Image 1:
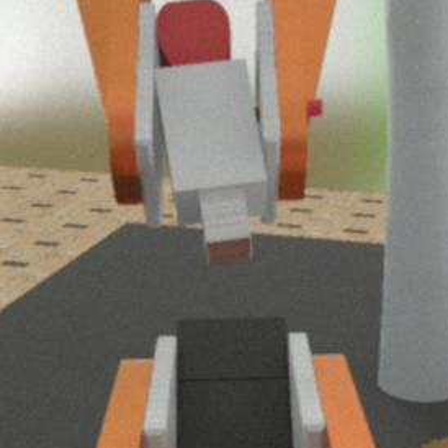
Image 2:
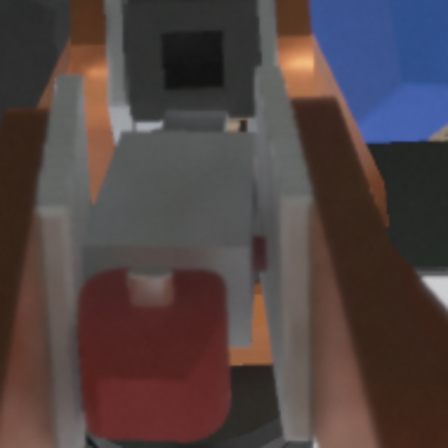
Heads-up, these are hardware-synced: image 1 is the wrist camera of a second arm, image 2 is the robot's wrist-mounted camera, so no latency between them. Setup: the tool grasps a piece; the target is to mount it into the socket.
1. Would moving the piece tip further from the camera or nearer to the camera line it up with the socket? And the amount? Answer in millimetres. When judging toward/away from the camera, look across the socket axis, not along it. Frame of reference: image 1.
further, 3.2 mm

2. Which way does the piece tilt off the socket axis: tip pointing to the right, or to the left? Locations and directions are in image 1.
right

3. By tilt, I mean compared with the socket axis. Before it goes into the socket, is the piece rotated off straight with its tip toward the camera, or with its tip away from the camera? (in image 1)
It's rotated with its tip away from the camera.

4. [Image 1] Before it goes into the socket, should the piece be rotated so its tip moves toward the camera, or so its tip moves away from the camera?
It should be rotated so its tip moves toward the camera.

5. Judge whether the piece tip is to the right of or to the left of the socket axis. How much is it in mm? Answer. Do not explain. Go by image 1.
0.0 mm
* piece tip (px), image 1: (229, 251)
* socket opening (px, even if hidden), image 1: (231, 341)
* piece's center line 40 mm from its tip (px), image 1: (189, 16)
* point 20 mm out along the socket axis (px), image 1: (228, 208)
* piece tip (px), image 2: (197, 136)
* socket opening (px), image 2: (193, 61)
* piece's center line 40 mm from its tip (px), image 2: (144, 401)
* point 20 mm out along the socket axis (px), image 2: (200, 143)
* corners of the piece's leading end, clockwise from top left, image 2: (166, 108), (227, 109), (229, 164), (168, 164)
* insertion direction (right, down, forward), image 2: [-0.01, -0.33, 0.94]
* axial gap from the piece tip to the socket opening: 11.1 mm
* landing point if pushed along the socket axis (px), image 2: (194, 91)
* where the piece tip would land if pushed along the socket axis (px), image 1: (231, 328)
